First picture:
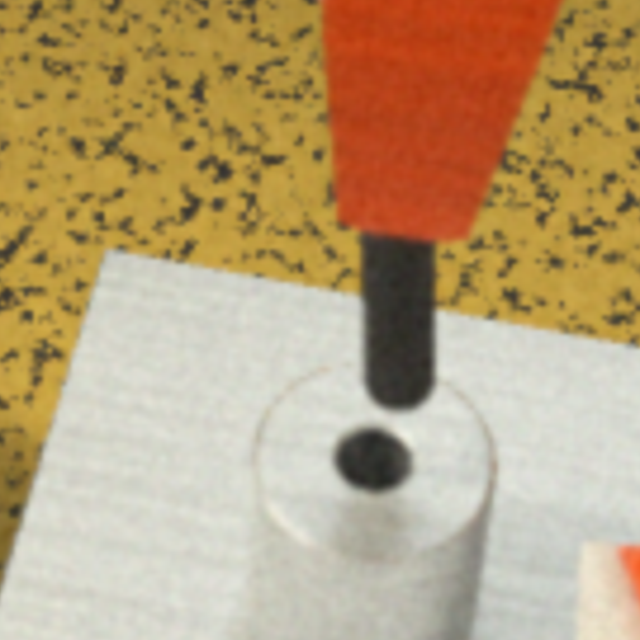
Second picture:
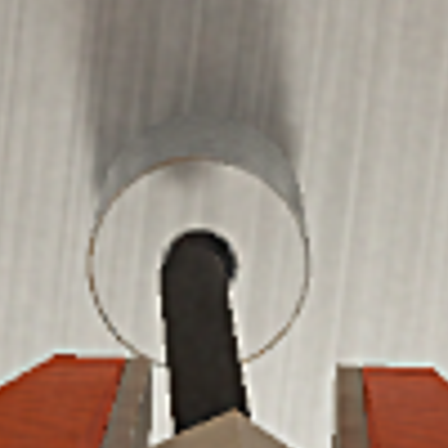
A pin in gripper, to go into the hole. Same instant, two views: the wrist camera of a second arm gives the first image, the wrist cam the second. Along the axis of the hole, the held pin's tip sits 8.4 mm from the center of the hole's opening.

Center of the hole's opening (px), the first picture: [374, 457]
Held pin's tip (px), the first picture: [399, 381]
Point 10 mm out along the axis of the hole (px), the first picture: [382, 371]
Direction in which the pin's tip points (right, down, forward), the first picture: [0.03, 0.60, 0.80]
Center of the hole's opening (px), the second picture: [199, 266]
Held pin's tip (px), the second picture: [192, 277]
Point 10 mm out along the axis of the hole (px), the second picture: [197, 298]
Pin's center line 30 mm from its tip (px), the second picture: [211, 423]
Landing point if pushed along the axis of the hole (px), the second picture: [193, 251]
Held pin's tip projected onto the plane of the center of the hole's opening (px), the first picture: [392, 453]
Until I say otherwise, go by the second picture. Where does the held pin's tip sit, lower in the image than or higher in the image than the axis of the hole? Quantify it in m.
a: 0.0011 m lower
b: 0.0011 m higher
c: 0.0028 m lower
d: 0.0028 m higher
b
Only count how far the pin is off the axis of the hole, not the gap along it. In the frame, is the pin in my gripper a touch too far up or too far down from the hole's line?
up
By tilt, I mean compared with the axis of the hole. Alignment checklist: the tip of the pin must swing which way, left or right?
right
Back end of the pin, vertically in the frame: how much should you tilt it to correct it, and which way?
3°, up
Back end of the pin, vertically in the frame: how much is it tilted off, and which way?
3°, down
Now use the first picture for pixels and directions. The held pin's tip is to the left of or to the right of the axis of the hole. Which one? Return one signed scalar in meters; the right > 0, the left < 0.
0.0011
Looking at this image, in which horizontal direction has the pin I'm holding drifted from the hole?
To the right.
